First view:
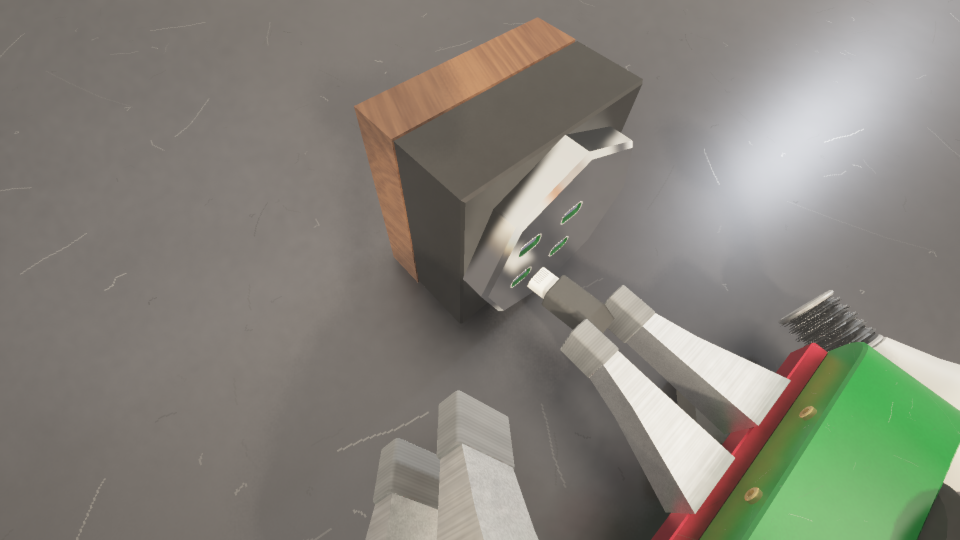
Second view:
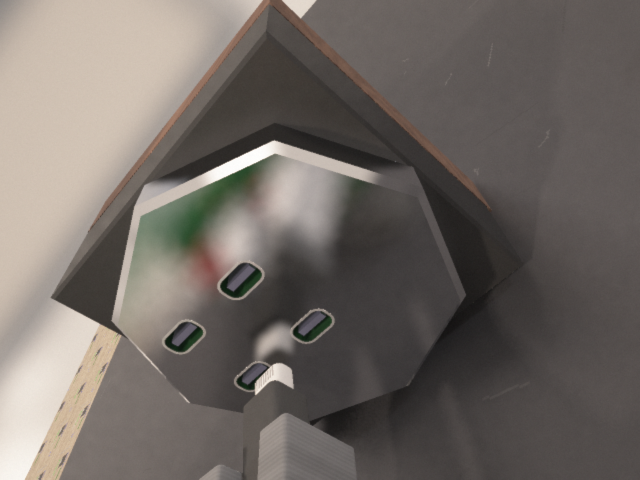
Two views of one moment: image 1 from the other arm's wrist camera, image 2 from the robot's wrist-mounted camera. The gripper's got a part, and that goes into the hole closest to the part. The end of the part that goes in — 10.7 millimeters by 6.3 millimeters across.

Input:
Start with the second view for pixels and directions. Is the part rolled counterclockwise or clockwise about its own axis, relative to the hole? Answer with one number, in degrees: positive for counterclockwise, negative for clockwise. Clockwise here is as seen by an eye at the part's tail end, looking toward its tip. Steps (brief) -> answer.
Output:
Across its tip, its midline runs from (264, 372) to (282, 382)
Matched to the hole, that would run from (264, 372) to (282, 382)
So it's rolled about 0°
Answer: 0
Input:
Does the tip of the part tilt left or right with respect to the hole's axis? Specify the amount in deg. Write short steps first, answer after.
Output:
Tip at (273, 377)
10 mm back along its center line: (275, 405)
If it were straight, that would be at (273, 407)
The difference has a component of 2.1 px right
At about 4.0 px/mm, that's 2.1 / 4.0 = 0.5 mm
Its tail end leans asin(0.5 / 10) = 3° that way, so its tip points left
Answer: 3 degrees left
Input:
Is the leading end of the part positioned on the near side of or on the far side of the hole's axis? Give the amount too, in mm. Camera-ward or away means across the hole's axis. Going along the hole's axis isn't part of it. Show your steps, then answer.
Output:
The second view: tip at (273, 377), hole at (254, 376)
The first view: tip at (535, 276), hole at (521, 277)
Let g be the gap along the axis, d the offset away from the second view's camera, and s the offset to the right in the second view
s ≈ 5.1 mm
In the second view it looks 0.1 mm out along the axis: 0.73 g + 0.68 d - 0.02 s = 0.1
In the first view it looks -4.2 mm across the axis (down is positive): 0.98 d - 0.18 s = -4.2
Solving: g = 3.4 mm, d = -3.3 mm
Answer: 3.3 mm to the near side
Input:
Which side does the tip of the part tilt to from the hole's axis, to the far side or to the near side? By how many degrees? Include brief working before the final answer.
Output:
If it were straight, the part would be seen about 47° from end-on
It's seen about 43° from end-on
Its tail end leans 47 - 43 = 4° to the near side, so its tip points to the far side
Answer: 4 degrees to the far side
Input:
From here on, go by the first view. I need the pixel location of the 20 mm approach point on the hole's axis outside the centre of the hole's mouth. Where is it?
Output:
(556, 309)
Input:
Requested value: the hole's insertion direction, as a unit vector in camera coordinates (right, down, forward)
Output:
[-0.68, -0.65, 0.35]
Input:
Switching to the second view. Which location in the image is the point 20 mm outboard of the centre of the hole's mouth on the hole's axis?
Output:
(250, 438)
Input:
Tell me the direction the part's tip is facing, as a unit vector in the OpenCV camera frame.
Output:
[-0.12, -0.49, 0.86]
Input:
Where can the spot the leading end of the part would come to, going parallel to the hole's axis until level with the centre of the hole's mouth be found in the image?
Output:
(273, 368)
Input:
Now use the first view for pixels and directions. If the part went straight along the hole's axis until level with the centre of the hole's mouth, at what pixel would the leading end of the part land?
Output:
(529, 271)
